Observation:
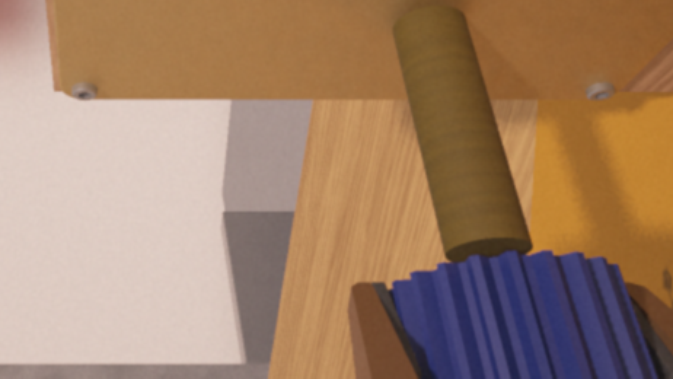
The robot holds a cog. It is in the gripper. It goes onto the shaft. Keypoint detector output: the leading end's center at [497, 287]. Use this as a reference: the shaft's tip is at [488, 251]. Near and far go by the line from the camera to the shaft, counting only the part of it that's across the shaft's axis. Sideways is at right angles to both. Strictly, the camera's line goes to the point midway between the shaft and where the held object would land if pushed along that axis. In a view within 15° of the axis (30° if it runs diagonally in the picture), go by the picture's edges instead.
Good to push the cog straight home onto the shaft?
Yes. It's lined up and straight, so slide it straight on.
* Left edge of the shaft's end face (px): [445, 257]
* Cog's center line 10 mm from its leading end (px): [514, 352]
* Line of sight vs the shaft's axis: 73.0°
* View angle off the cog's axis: 75.0°
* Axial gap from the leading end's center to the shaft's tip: 0.0058 m
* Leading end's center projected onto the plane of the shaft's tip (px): [488, 251]
